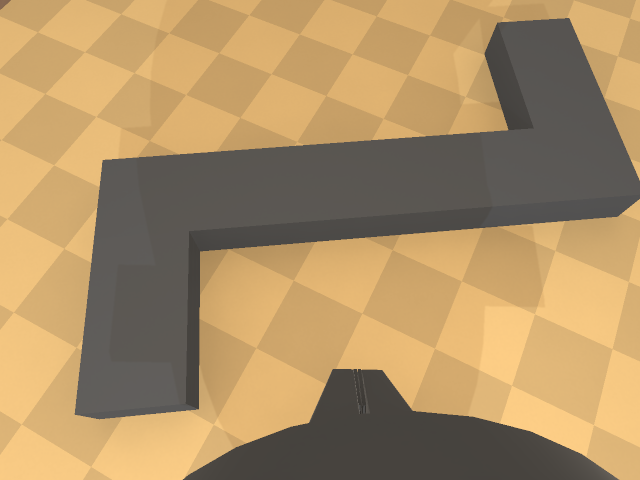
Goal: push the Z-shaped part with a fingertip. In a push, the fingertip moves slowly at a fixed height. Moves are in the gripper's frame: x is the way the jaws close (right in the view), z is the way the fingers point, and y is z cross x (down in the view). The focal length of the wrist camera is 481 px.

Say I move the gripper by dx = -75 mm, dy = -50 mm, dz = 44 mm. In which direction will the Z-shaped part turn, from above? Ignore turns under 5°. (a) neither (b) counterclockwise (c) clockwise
c

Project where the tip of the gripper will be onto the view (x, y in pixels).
[108, 153]
